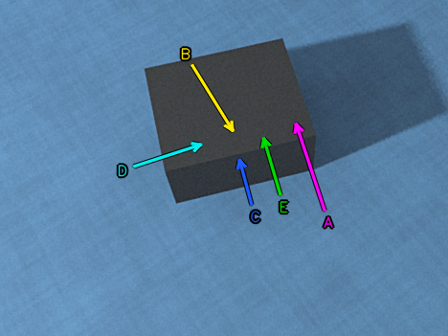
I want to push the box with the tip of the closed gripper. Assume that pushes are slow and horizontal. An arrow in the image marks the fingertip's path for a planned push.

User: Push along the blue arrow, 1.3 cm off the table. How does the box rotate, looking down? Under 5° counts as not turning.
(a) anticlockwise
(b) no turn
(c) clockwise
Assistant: b
